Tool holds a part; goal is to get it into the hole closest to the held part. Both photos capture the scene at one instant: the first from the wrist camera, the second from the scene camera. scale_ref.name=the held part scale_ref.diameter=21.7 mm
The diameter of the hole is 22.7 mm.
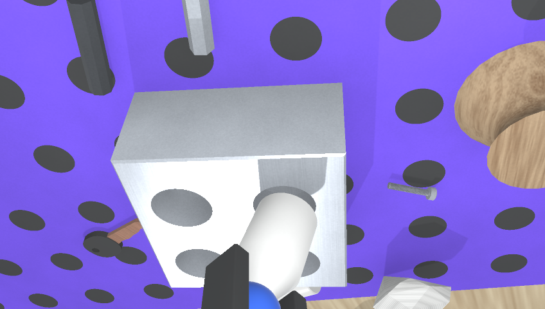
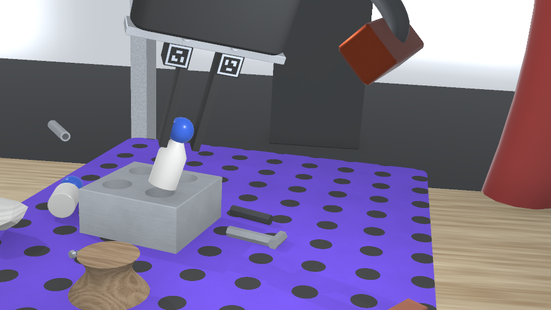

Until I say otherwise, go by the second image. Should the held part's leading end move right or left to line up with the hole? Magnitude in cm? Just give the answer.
Left, 0.14 cm
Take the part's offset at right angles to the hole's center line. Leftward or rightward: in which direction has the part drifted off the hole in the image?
Rightward
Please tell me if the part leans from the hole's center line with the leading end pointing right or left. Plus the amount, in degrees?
Left, 18°
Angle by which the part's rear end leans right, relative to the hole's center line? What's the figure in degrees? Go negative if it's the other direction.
18
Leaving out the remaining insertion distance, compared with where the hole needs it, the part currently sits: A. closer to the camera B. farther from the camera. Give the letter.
A
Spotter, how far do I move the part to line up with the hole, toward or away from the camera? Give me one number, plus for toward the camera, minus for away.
-2.4 mm
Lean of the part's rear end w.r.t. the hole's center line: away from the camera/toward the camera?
Away
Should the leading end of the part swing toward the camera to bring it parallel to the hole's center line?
No
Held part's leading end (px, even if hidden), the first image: (286, 217)
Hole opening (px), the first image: (284, 206)
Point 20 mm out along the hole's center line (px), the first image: (282, 254)
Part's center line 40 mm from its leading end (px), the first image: (252, 304)
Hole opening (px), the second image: (160, 192)
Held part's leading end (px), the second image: (162, 185)
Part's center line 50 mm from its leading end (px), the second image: (183, 123)
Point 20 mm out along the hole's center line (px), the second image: (160, 167)
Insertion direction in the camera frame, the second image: [-0.06, 0.96, 0.29]
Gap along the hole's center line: 0.66 cm
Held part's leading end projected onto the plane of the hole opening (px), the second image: (162, 193)
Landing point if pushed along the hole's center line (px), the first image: (287, 202)
